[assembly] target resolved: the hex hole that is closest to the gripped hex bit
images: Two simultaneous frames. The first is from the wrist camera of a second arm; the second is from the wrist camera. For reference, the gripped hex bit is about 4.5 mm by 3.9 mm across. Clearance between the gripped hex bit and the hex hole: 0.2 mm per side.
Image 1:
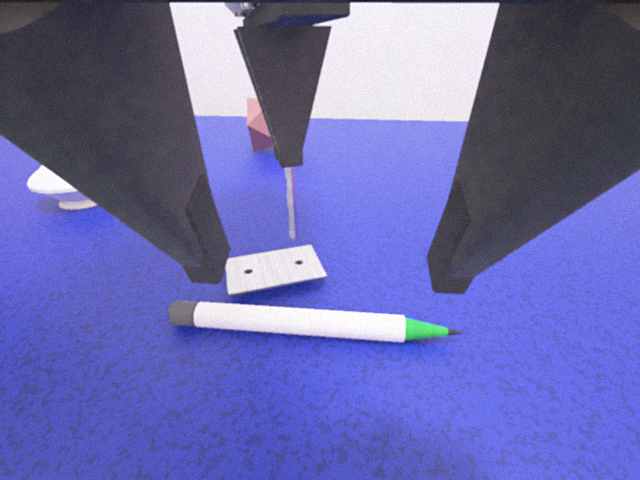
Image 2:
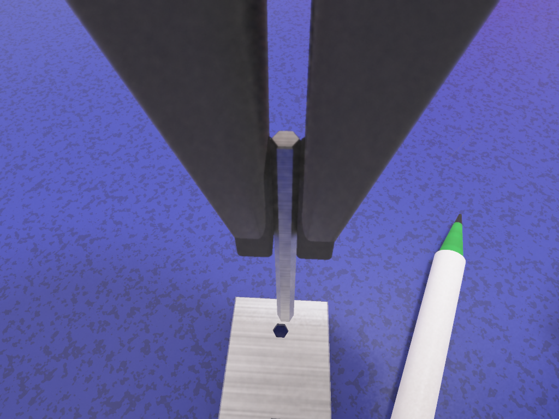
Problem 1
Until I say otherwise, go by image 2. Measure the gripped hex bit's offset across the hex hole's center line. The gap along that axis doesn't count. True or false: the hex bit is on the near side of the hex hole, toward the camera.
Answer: True
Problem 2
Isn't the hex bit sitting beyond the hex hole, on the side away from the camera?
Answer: No
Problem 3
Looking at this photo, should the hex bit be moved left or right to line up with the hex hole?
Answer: It should be moved left.
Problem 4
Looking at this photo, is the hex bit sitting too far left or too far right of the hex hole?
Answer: It's sitting too far right.
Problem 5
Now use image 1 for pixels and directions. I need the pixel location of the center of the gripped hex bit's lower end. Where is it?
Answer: (294, 236)
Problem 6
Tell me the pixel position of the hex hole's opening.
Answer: (298, 262)
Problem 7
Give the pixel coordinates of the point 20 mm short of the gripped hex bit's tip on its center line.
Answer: (291, 199)
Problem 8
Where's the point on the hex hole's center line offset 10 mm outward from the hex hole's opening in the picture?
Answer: (297, 246)
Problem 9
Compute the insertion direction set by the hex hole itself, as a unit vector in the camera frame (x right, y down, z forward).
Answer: [0.02, 0.86, 0.51]
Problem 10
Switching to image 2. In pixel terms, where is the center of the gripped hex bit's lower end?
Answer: (285, 315)
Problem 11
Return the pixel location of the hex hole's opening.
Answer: (280, 330)
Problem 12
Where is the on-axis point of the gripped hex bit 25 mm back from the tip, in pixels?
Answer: (285, 268)
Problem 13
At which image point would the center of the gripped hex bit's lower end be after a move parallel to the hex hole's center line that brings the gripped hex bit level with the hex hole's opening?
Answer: (284, 336)
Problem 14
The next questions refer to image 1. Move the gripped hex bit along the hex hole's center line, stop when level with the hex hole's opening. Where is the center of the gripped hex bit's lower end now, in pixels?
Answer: (296, 264)
